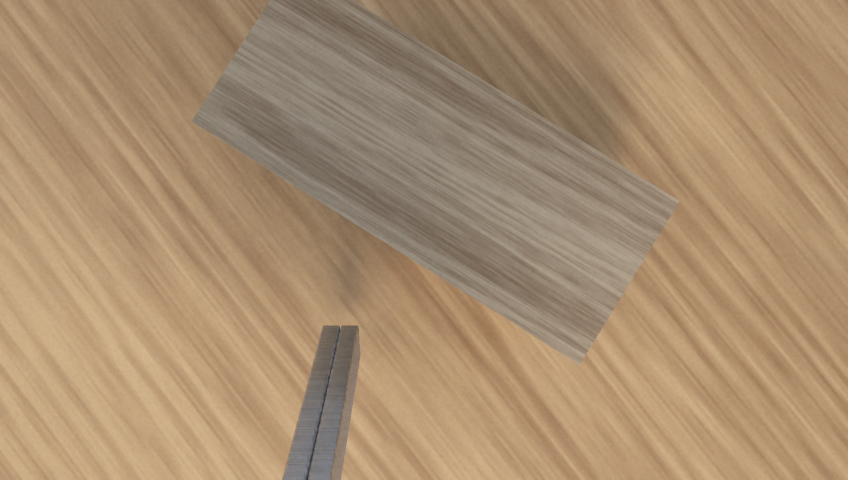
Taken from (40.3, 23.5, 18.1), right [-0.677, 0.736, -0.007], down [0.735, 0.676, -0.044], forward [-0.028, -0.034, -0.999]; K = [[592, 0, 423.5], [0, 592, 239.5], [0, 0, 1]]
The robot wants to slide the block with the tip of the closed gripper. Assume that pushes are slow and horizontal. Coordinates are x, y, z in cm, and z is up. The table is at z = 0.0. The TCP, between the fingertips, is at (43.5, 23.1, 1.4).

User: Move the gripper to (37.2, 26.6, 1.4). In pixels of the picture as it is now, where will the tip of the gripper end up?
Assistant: (584, 257)

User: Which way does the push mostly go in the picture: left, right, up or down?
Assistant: right

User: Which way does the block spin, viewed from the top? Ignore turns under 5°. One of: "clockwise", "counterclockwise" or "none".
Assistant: counterclockwise

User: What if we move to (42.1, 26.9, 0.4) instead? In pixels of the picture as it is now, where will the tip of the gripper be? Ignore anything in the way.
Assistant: (470, 387)

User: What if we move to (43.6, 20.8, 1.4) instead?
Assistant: (276, 285)
